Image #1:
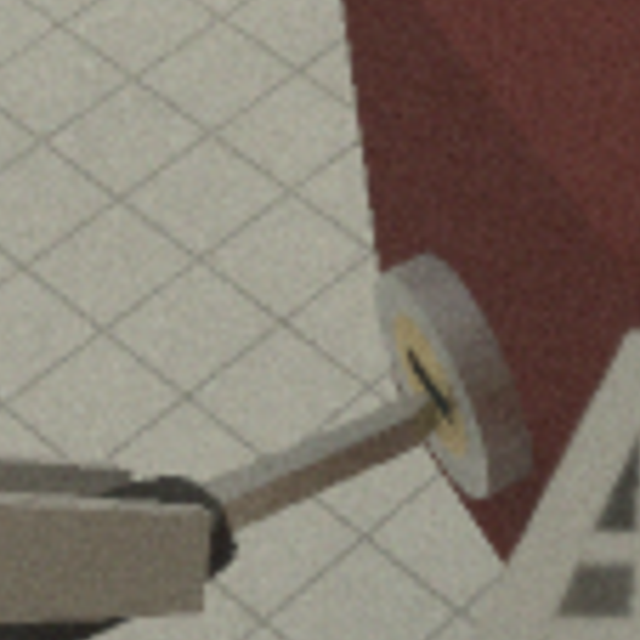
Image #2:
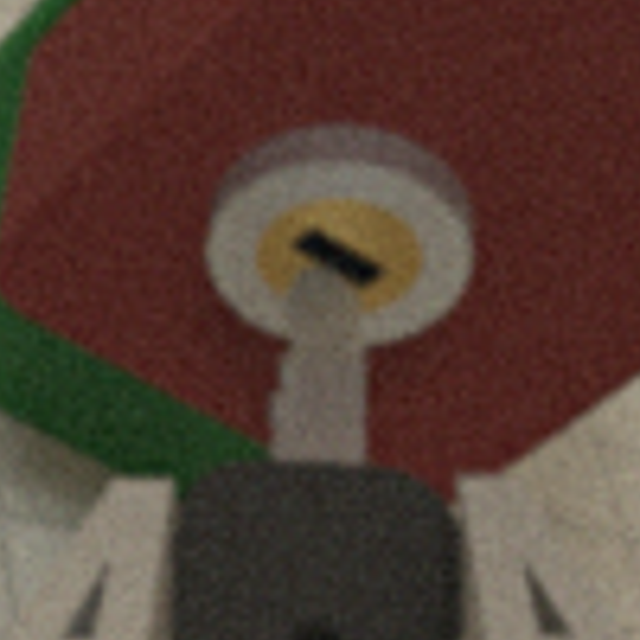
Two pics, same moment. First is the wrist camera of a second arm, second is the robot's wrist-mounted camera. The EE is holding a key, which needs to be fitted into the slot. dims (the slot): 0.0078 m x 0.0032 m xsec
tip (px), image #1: [430, 408]
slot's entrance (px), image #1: [430, 385]
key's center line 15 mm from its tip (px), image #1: [271, 482]
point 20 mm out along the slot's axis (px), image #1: [212, 485]
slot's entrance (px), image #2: [339, 258]
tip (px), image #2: [314, 279]
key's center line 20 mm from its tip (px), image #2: [315, 473]
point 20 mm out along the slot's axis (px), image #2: [331, 452]
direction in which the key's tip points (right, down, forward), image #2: [0.00, -0.72, 0.70]
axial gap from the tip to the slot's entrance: 0 mm
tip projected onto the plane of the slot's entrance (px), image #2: [315, 277]
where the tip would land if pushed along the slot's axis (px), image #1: [432, 407]
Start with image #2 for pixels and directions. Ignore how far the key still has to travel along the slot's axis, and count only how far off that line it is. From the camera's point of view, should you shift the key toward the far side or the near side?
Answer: The near side
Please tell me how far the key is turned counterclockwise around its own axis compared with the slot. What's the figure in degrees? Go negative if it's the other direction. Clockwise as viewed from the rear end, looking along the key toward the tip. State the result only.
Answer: 34
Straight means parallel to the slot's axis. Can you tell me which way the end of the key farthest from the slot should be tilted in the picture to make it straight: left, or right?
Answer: Left
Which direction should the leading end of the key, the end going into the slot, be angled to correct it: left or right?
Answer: right
